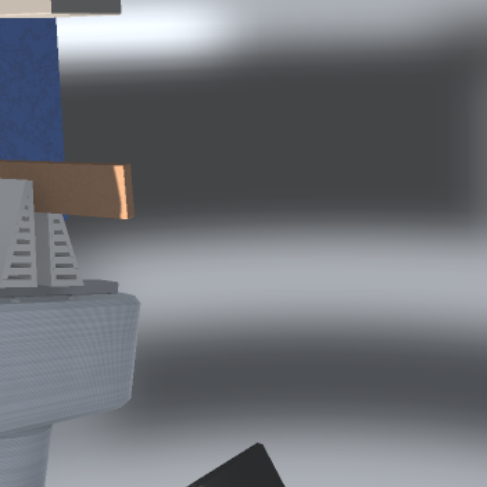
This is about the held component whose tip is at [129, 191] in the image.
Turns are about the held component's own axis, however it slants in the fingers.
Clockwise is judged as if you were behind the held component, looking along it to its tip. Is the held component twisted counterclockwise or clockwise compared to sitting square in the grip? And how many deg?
17° clockwise
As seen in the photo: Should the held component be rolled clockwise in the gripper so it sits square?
Yes
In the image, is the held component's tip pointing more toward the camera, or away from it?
Toward
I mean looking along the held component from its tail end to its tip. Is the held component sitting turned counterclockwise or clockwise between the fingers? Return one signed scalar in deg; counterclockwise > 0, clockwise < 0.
-17
